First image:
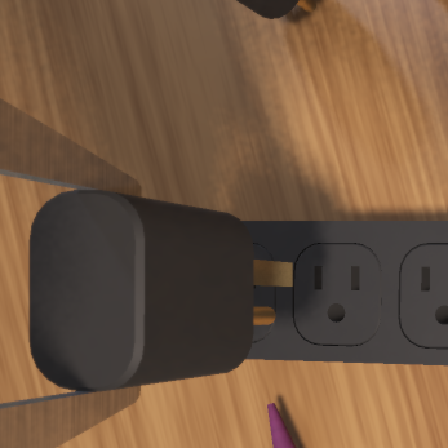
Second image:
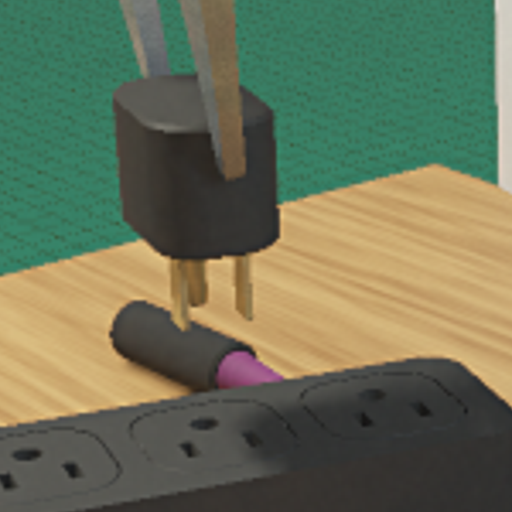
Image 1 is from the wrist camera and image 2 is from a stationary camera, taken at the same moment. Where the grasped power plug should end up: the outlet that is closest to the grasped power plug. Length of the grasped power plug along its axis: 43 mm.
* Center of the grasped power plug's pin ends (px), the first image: (269, 293)
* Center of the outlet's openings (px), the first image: (336, 294)
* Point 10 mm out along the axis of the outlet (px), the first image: (312, 293)
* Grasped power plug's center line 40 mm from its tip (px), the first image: (98, 290)
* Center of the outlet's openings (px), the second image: (213, 434)
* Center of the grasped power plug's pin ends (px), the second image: (205, 312)
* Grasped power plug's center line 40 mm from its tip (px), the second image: (192, 112)
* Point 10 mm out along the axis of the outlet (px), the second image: (210, 388)
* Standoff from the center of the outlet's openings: 26 mm
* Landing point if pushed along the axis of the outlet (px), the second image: (212, 433)
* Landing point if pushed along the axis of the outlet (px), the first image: (336, 295)
